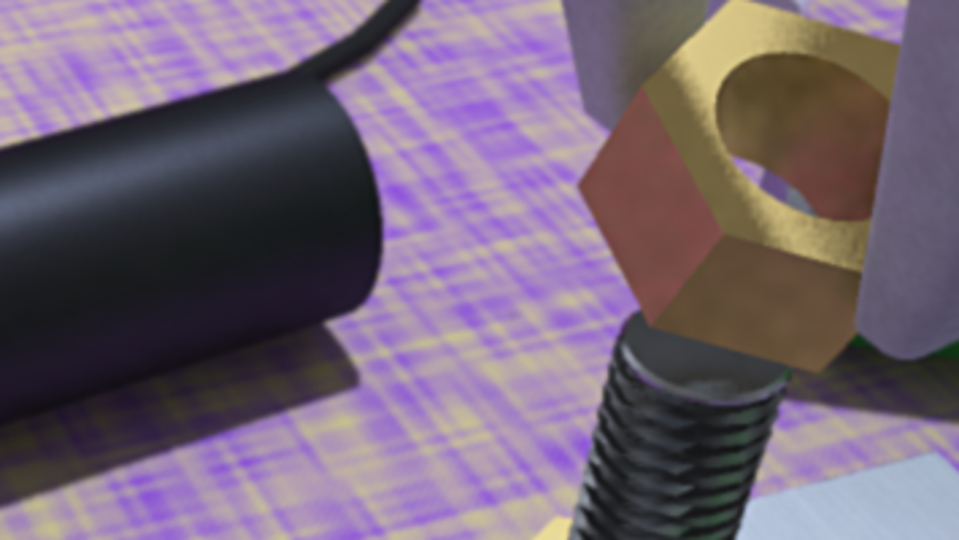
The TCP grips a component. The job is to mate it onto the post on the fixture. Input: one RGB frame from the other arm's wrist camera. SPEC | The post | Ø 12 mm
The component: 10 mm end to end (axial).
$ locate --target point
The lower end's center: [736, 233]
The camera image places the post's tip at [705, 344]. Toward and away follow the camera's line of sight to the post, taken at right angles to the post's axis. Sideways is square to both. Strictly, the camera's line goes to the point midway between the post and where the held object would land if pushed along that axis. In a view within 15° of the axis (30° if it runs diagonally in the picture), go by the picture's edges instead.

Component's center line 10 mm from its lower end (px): [814, 136]
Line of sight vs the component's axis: 46 degrees
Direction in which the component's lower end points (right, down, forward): [-0.16, 0.47, 0.87]
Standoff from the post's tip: 9 mm
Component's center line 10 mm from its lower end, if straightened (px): [775, 98]
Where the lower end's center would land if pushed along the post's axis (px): [704, 345]
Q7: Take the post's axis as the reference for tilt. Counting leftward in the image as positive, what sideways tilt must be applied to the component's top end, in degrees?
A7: 16°
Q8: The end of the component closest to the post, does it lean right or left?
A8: It leans left.
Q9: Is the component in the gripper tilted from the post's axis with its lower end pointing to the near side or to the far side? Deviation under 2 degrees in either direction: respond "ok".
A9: Far side
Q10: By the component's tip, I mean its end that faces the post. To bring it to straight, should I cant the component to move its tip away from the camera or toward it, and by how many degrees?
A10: Tip toward the camera, 14°
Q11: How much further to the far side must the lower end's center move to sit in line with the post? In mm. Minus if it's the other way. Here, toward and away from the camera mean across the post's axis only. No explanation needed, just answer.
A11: 0
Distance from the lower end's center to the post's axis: 0 mm
